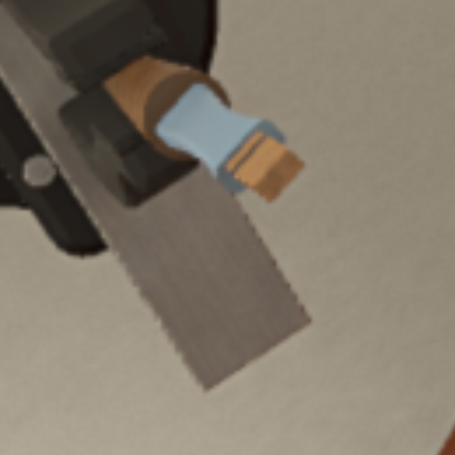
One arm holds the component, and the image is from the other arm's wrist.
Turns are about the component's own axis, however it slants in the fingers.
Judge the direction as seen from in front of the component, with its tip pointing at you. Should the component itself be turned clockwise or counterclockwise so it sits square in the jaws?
clockwise
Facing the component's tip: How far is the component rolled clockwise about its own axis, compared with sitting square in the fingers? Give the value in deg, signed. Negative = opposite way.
-15.9
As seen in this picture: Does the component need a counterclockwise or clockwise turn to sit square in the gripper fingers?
clockwise
